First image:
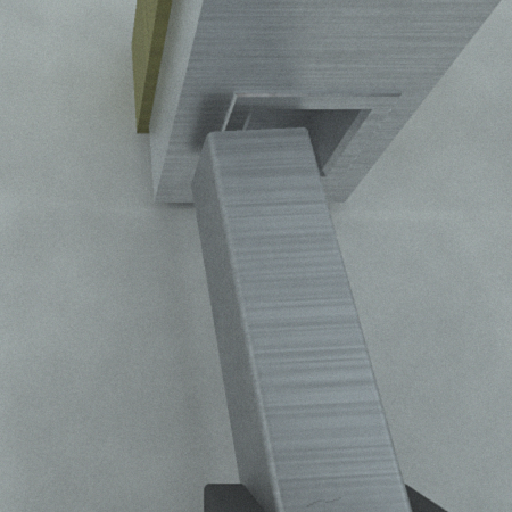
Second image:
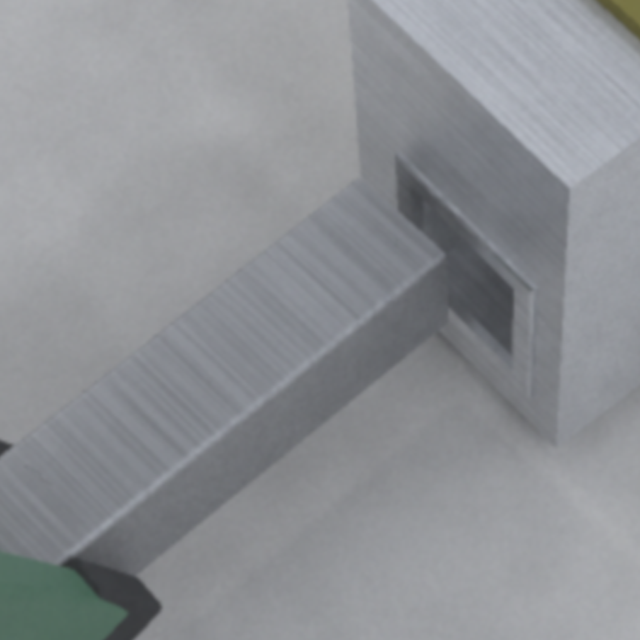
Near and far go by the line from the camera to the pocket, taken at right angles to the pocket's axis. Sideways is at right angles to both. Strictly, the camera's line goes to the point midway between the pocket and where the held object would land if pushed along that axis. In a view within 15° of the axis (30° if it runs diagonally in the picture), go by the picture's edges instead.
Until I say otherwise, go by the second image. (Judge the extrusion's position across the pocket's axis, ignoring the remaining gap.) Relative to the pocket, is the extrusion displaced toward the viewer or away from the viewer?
Away from the viewer

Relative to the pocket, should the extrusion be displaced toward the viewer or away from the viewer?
Toward the viewer

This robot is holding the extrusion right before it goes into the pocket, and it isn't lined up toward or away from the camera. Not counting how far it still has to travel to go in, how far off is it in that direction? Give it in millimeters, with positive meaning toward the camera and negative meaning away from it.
-4.7 mm

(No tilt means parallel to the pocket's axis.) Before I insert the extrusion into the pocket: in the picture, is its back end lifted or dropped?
Dropped

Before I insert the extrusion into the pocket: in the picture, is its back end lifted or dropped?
Dropped

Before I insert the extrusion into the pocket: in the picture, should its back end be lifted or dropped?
Lifted

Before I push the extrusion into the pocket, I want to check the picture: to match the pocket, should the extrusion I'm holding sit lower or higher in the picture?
lower

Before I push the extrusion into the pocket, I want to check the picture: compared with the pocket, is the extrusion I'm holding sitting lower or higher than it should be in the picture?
higher
